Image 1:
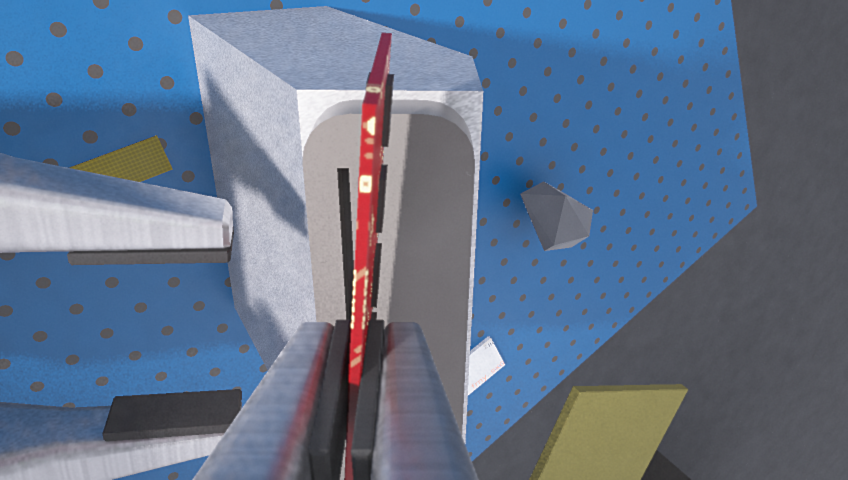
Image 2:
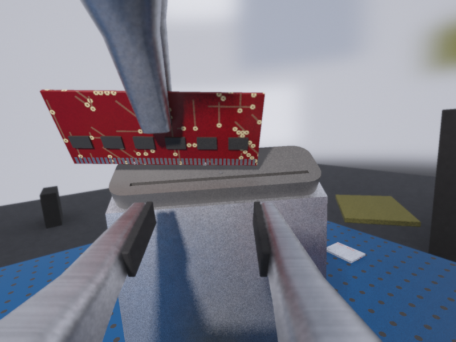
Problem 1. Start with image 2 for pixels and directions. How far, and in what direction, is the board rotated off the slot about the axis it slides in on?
5 degrees clockwise
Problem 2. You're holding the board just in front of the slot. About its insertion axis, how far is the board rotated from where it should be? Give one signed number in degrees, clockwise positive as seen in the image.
+5°
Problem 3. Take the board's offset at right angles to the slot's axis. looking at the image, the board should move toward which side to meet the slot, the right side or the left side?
the right side
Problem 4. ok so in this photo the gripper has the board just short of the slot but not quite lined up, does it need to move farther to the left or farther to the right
farther to the right
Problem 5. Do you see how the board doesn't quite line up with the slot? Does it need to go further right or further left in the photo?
It needs to go further right.
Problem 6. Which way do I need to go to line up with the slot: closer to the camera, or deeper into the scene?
Closer to the camera.
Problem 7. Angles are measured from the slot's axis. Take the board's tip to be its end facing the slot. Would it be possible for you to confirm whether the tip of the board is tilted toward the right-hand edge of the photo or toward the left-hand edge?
It is tilted toward the left-hand edge.
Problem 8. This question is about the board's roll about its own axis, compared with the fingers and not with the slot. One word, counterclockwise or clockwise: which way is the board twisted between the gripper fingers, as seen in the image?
clockwise
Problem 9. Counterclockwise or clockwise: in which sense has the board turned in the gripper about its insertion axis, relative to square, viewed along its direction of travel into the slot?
Clockwise
